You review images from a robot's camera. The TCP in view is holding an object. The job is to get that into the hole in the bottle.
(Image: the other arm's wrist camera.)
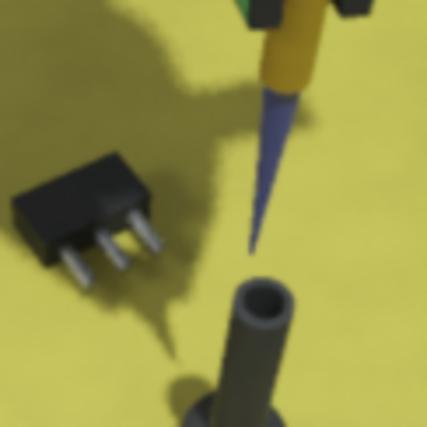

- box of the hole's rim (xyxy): [242, 284, 285, 319]
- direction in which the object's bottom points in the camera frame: [-0.02, 0.63, 0.78]
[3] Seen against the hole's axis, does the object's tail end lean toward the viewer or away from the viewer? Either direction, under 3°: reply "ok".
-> ok
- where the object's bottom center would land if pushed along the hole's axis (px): (247, 270)
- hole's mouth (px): (264, 302)
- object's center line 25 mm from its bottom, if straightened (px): (265, 178)
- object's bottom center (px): (251, 253)
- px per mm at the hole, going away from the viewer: 3.8
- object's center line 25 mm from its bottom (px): (265, 178)
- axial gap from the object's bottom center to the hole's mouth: 6.2 mm
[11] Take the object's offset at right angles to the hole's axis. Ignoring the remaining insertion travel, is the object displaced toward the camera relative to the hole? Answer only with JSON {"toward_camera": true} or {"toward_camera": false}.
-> {"toward_camera": false}
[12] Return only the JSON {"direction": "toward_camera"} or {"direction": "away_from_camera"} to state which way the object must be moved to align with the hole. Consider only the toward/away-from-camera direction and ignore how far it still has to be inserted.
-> {"direction": "toward_camera"}
